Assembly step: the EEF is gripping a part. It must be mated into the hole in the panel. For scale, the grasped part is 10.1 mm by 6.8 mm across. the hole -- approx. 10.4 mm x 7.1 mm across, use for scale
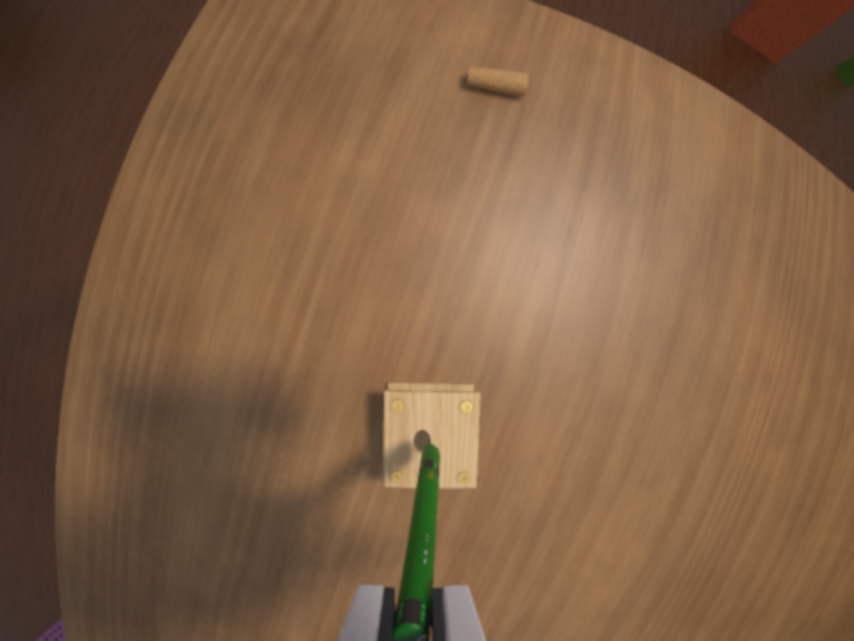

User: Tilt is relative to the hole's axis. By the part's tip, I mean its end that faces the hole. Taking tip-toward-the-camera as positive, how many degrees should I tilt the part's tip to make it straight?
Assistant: -5 degrees
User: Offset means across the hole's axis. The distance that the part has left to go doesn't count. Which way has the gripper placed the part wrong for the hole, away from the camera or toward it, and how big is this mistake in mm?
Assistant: Toward the camera, 1.4 mm.
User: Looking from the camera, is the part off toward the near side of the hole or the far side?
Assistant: Near side
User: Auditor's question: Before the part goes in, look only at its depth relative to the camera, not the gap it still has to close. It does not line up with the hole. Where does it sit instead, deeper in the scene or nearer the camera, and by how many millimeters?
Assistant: Nearer the camera, 1.4 mm
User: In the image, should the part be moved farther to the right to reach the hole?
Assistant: No
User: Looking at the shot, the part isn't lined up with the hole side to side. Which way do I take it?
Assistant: Left
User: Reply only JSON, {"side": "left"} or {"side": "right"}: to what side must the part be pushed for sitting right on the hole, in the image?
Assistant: {"side": "left"}
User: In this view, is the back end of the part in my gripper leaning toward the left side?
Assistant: Yes
